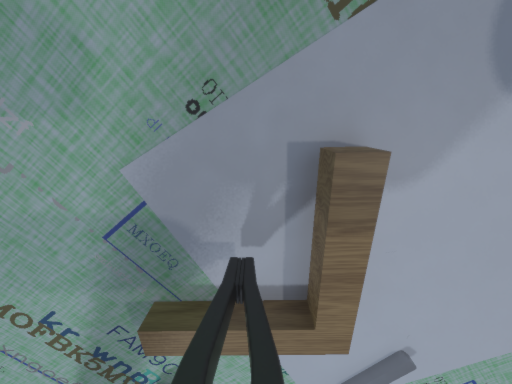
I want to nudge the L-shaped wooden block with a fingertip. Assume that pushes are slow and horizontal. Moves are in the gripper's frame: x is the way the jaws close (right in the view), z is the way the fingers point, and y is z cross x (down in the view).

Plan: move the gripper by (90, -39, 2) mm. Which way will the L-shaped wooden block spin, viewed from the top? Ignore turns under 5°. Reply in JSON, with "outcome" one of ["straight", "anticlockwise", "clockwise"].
{"outcome": "clockwise"}

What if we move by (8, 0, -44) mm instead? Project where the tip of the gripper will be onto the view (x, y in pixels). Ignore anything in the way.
(251, 338)
